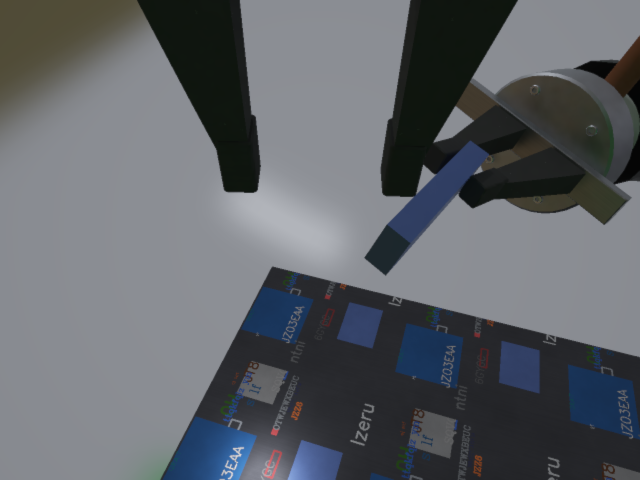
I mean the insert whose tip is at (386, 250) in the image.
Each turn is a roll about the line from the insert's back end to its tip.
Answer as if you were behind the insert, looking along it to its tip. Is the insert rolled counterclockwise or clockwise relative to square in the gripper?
counterclockwise

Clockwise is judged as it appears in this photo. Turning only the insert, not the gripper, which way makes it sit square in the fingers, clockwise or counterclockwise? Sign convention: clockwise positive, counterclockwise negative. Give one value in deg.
-6

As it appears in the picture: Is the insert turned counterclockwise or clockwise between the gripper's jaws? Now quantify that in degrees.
clockwise, 6°
